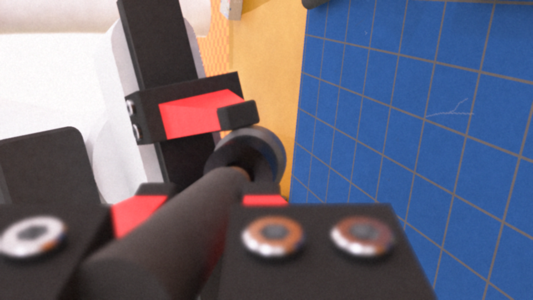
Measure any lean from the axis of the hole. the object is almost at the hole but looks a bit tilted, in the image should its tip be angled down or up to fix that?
its tip should be angled up.
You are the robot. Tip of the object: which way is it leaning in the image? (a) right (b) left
b
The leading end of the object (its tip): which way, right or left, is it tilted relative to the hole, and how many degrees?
Left, 3°
